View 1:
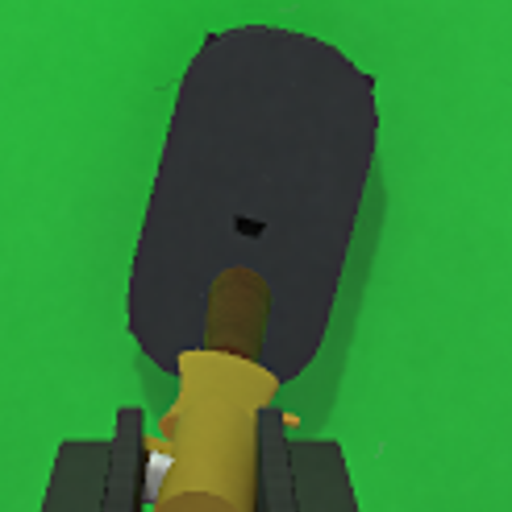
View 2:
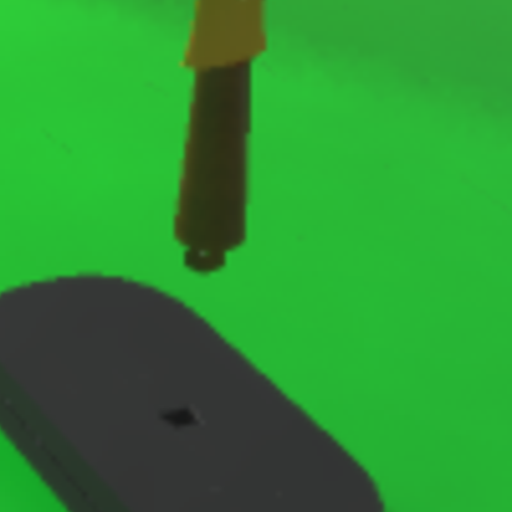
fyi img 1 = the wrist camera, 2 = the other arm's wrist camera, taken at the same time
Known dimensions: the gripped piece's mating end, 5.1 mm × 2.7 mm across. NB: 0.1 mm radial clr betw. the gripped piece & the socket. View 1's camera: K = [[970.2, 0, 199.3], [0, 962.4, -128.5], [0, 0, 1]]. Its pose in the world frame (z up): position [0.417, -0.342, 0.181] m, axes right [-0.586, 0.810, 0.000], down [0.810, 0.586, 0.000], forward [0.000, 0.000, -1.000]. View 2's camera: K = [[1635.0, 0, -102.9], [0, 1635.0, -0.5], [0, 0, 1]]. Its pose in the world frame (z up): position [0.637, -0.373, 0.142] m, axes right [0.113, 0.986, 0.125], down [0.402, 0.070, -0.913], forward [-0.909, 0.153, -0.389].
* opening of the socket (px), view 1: [248, 228]
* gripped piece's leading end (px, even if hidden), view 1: [242, 286]
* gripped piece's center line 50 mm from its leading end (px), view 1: [214, 459]
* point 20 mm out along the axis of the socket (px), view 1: [255, 275]
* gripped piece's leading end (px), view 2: [206, 266]
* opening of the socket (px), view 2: [182, 417]
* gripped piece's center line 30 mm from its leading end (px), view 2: [224, 55]
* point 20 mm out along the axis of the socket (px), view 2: [211, 292]
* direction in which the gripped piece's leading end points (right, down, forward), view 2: [0.00, 0.92, 0.40]
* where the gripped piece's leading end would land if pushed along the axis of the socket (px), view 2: [170, 422]
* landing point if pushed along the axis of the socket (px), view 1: [236, 227]
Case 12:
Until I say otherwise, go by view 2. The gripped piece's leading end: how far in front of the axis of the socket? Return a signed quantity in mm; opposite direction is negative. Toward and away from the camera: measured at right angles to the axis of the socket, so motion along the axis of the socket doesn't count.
1.8
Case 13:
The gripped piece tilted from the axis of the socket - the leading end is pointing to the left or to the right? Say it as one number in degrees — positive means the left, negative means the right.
-7
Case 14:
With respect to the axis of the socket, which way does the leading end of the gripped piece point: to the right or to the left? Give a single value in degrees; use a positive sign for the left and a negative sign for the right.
-7
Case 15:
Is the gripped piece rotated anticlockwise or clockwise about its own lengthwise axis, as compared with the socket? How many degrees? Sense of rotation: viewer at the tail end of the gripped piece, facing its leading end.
Unclear from this view: somewhere between 26° clockwise and 8° anticlockwise. A closer look or another angle would help.
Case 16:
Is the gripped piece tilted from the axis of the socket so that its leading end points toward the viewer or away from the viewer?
away
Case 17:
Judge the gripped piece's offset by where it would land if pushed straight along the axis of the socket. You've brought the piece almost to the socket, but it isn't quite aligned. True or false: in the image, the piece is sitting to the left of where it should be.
True
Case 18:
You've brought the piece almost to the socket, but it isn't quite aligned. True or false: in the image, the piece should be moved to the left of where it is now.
False
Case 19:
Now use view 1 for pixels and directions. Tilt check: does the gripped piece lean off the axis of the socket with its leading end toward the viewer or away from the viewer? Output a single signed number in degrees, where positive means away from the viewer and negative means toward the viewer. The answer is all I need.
5
